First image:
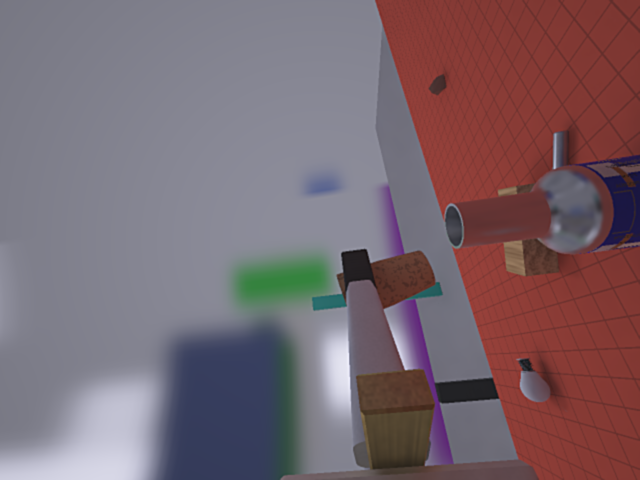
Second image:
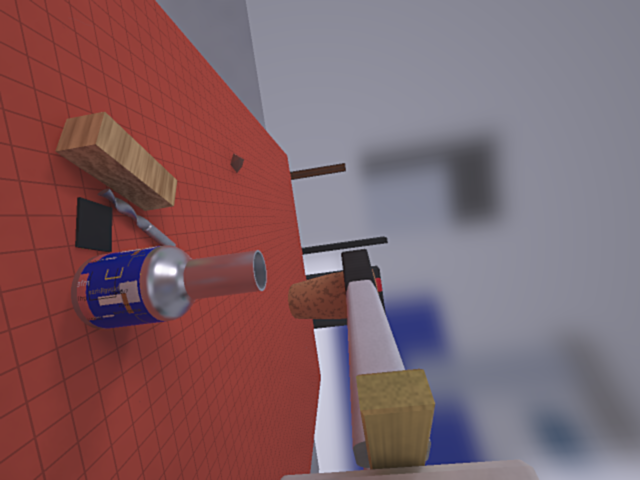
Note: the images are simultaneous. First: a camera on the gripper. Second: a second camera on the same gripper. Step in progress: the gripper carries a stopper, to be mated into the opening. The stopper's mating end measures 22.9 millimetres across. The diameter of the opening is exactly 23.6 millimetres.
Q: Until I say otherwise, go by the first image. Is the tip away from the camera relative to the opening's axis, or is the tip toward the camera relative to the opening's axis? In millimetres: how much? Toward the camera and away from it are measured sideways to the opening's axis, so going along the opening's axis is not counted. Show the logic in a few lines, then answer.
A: The first image: tip at (426, 267), opening at (453, 226)
The second image: tip at (295, 301), opening at (260, 270)
Let g be the gap along the axis, d the offset away from the first image's camera, and s the offset downward in the first image
s ≈ 19.8 mm
In the first image it looks 14.5 mm out along the axis: 0.93 g + 0.36 d - 0.02 s = 14.5
In the second image it looks 18.9 mm across the axis (down is positive): -0.98 d - 0.19 s = 18.9
Solving: g = 25.0 mm, d = -23.1 mm
So: Toward, 23.1 mm
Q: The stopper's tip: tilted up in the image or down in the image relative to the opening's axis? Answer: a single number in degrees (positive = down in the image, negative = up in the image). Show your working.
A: Tip at (426, 267)
30 mm back along its center line: (368, 288)
If it were straight, that would be at (365, 275)
The difference has a component of 13.7 px down in the image
At about 2.02 px/mm, that's 13.7 / 2.02 = 6.8 mm
Its tail end leans asin(6.8 / 30) = 13° that way, so its tip points up in the image
So: -13
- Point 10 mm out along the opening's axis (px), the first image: (435, 228)
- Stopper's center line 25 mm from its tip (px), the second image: (340, 295)
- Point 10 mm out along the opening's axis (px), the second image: (275, 268)
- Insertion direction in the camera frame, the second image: [-0.99, 0.14, 0.08]
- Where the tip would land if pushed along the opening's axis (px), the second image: (250, 306)
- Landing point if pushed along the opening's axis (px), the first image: (478, 261)
